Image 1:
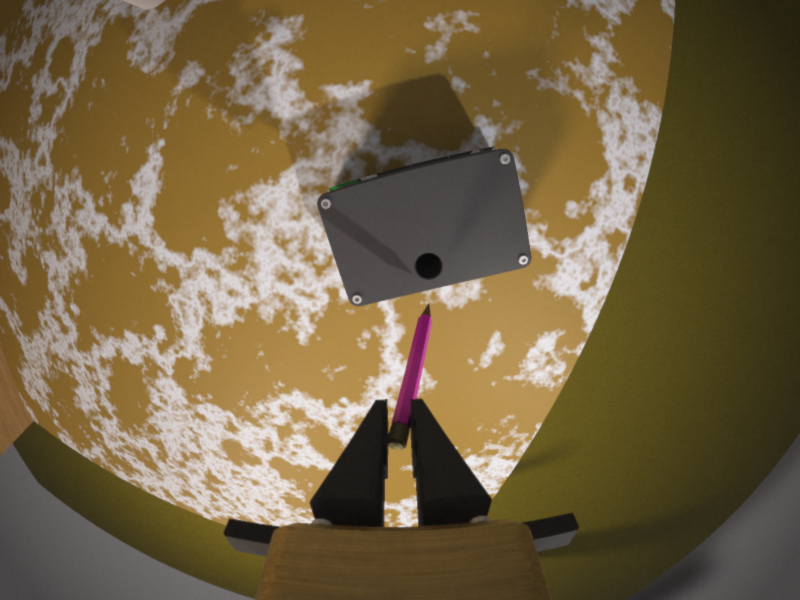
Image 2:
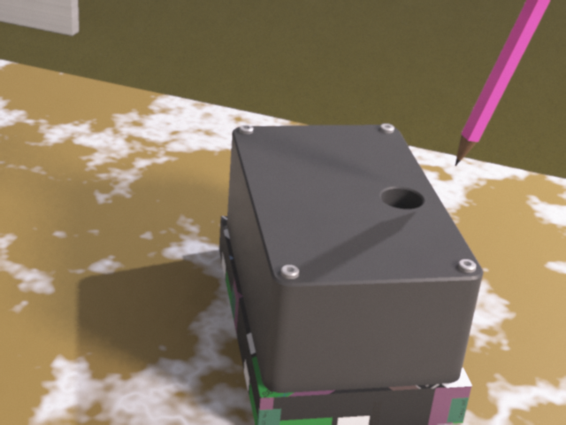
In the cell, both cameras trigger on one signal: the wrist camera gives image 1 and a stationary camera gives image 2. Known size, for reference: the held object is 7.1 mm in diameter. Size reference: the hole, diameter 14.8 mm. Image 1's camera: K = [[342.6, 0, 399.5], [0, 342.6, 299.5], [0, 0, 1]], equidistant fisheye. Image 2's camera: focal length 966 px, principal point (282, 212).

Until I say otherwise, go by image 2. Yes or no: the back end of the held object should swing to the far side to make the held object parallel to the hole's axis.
Yes

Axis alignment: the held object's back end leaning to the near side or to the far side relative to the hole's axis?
Near side

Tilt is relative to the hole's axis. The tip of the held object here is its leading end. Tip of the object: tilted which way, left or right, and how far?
13° to the left

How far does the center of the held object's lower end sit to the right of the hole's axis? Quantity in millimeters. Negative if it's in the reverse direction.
+16.1

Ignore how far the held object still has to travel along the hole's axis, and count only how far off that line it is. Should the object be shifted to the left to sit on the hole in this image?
Yes
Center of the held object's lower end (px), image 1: (428, 304)
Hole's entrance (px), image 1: (428, 266)
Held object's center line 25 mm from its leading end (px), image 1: (421, 334)
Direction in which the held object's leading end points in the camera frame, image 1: [0.19, -0.56, 0.80]
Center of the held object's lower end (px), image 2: (455, 165)
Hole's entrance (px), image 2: (402, 197)
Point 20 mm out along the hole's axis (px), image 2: (410, 146)
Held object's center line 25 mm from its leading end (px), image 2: (484, 107)
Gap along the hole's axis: 14.9 mm
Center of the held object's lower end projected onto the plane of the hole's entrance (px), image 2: (448, 203)
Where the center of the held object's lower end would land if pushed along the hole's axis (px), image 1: (427, 293)

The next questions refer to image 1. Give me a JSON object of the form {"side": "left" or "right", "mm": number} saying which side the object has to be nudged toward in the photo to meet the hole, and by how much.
{"side": "right", "mm": 2.8}

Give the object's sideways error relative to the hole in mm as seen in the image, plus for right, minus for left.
-2.8 mm
